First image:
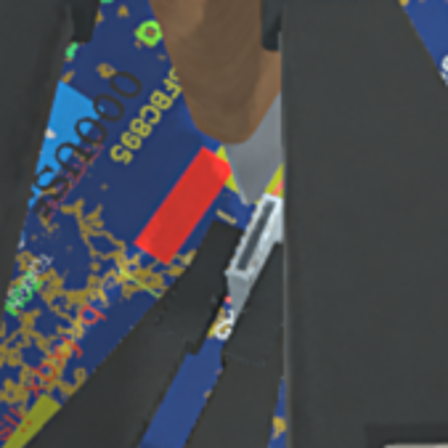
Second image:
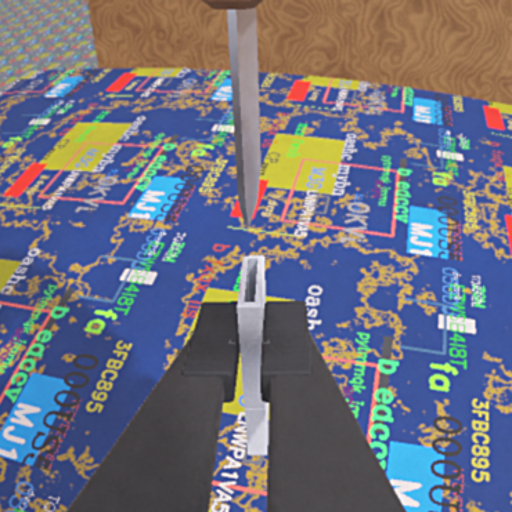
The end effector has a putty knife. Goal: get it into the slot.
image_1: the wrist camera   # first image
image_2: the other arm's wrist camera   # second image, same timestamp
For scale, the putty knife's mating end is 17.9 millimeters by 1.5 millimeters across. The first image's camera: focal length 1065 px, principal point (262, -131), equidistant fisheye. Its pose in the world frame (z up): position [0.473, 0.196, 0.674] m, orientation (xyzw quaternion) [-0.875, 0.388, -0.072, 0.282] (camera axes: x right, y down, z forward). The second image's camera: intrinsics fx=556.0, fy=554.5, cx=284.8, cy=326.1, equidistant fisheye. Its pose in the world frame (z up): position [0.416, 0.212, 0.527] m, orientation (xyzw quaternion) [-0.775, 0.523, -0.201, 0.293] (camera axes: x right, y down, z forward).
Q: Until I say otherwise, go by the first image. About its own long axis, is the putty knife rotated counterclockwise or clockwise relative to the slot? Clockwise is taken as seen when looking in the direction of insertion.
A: Clockwise
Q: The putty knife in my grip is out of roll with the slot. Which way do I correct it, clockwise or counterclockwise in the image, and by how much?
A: Counterclockwise, by 8°.
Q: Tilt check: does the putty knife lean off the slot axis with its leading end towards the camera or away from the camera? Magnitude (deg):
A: Away, 8°
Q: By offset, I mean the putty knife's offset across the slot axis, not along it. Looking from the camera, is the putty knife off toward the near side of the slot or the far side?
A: Far side
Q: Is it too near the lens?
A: No
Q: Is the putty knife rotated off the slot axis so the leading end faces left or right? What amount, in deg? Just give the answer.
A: Right, 4°
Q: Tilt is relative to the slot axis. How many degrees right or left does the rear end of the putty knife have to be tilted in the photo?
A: 4° right.
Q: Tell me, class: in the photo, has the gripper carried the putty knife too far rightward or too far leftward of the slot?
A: It has carried it too far rightward.
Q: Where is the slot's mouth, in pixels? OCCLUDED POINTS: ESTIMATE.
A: (256, 234)
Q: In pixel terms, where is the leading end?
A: (269, 180)
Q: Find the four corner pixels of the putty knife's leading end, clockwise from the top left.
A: (279, 160), (282, 162), (258, 200), (255, 199)
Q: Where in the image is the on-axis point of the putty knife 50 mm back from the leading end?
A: (246, 87)
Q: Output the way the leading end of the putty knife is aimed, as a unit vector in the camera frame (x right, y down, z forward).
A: [0.08, 0.59, 0.81]
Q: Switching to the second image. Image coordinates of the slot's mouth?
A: (251, 278)
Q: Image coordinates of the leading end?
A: (251, 214)
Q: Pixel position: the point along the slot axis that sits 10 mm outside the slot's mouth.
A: (249, 240)
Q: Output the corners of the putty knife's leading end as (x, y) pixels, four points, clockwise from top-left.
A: (254, 202), (257, 202), (249, 227), (245, 227)
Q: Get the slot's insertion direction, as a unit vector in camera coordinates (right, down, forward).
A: [0.00, 0.80, 0.60]
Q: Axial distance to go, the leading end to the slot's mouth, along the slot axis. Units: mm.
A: 12 mm
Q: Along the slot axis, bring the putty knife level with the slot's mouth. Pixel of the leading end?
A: (253, 261)
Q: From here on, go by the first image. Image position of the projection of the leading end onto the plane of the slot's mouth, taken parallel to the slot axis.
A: (270, 205)
